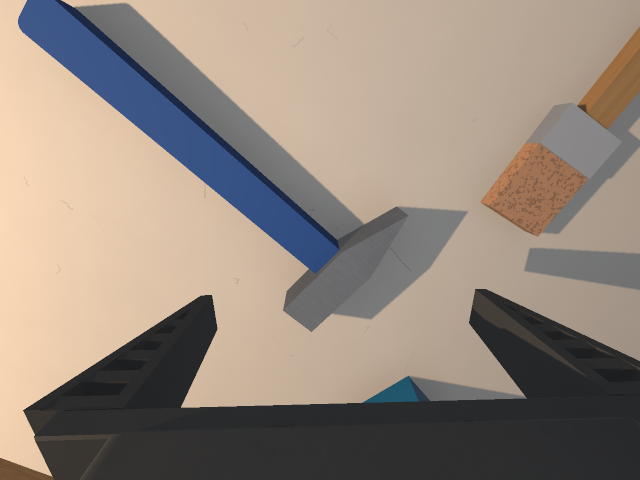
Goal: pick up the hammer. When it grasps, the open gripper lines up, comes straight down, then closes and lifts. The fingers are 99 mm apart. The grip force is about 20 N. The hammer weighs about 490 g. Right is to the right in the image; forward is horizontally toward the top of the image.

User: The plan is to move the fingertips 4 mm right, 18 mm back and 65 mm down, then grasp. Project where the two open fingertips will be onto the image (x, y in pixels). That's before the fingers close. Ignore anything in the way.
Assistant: (260, 277) and (417, 273)

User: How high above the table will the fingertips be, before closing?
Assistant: 33 mm

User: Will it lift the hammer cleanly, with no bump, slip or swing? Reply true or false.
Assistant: false
